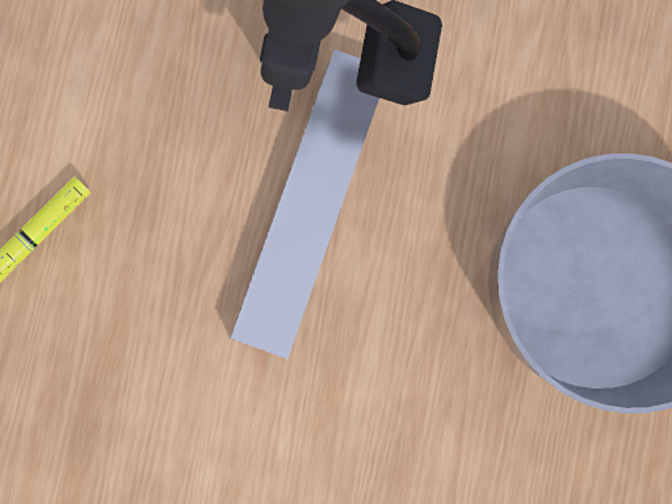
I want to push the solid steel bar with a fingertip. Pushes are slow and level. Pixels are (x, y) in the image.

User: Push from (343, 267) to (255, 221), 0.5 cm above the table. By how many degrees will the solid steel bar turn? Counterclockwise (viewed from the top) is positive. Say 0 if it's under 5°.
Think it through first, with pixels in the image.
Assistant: In the image, it goes mostly left.
The center of mass is at (309, 204).
The push's line passes below the center of mass.
Pushing left, below the center of mass, turns it clockwise.
Answer: -31
